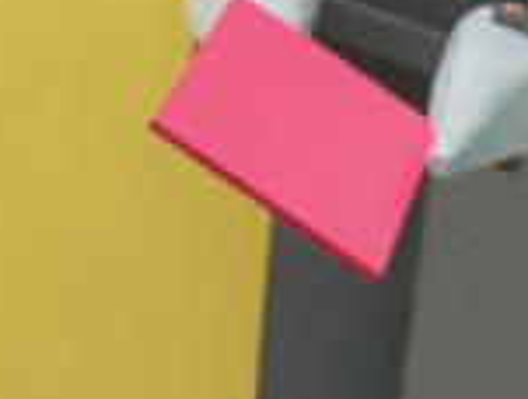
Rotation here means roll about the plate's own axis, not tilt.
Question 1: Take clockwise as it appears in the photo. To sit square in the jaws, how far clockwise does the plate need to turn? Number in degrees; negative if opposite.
-15.3
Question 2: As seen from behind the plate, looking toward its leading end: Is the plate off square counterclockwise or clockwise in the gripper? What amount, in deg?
Counterclockwise, 15.3°
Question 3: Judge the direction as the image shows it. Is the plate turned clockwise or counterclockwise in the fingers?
Clockwise
